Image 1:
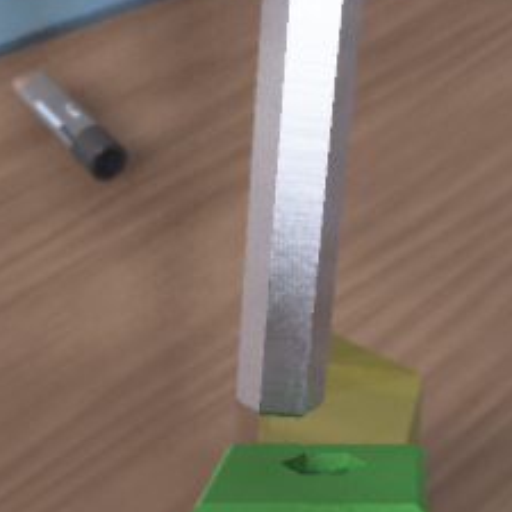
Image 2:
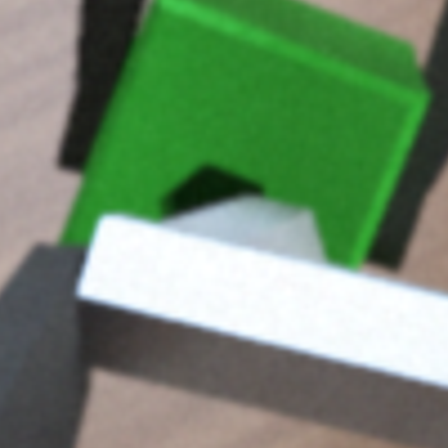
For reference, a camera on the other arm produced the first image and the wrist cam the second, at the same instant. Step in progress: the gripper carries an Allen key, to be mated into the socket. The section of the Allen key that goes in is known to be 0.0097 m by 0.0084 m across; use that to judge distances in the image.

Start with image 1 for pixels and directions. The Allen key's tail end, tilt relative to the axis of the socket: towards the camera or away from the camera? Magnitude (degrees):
Towards, 6°
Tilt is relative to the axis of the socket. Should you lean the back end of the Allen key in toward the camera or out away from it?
away
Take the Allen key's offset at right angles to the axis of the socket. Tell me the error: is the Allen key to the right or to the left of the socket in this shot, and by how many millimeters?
To the left, 4.9 millimeters
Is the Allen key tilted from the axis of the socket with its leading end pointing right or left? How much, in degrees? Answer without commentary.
Left, 6°
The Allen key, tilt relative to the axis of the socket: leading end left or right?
Left
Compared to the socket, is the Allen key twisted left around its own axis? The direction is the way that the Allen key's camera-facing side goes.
No
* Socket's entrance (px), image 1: [324, 463]
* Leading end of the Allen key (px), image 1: [279, 405]
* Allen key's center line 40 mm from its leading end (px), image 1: [311, 19]
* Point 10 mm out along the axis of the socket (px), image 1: [322, 376]
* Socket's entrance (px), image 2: [215, 221]
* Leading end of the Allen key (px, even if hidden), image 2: [269, 254]
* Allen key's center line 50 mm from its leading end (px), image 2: [181, 304]
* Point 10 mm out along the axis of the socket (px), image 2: [208, 243]
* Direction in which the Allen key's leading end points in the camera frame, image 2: [0.11, -0.03, 0.99]
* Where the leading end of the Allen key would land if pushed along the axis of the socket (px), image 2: [271, 239]
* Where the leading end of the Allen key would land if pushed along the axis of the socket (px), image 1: [281, 464]
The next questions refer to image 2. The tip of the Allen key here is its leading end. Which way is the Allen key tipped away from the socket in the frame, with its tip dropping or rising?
dropping
